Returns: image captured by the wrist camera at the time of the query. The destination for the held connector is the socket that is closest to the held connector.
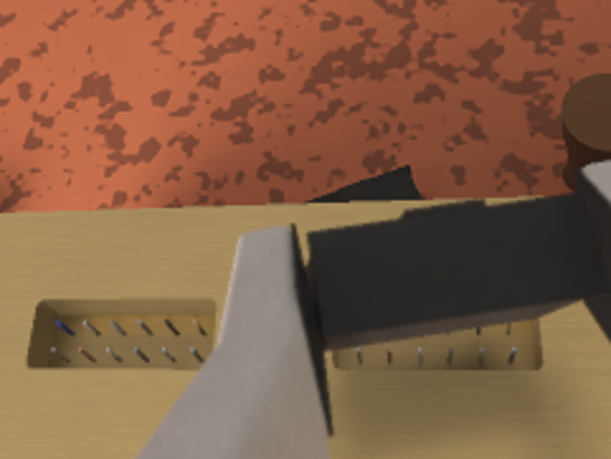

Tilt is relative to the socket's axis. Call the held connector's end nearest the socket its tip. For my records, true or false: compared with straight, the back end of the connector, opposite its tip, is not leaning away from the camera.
True

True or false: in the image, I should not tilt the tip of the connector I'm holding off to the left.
True

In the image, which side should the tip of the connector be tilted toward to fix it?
Right

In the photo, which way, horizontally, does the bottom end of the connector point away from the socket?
Left

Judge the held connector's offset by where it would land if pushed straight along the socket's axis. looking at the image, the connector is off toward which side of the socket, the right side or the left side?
the left side

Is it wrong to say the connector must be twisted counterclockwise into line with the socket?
Yes

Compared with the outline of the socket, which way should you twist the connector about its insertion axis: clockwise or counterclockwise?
Twist it clockwise.
